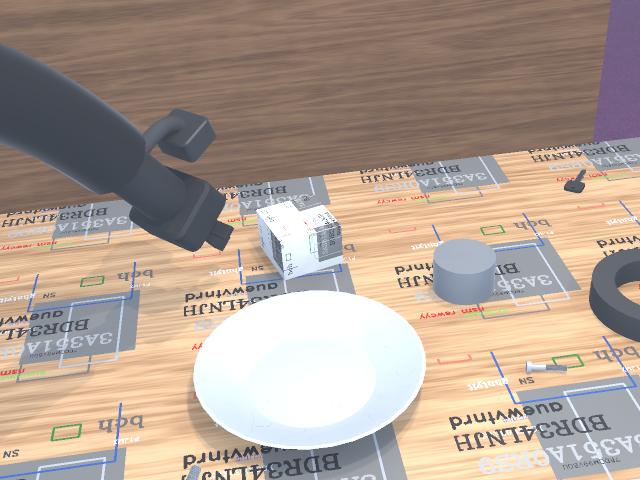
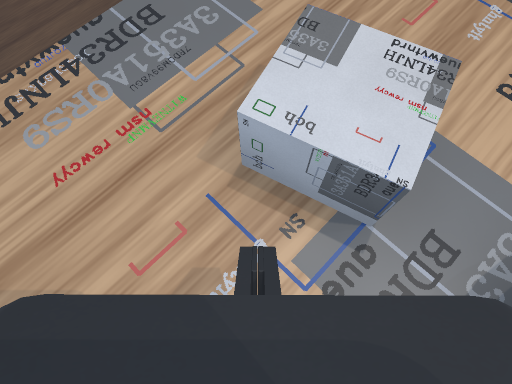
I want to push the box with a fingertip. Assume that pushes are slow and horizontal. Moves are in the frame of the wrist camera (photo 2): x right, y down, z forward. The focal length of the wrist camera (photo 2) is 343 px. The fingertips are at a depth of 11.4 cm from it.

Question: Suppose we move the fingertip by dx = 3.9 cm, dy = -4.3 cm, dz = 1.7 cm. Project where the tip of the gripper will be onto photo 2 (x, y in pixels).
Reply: [358, 145]

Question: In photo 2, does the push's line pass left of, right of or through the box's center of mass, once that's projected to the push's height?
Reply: Right of it

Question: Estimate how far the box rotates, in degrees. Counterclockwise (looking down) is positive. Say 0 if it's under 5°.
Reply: 14
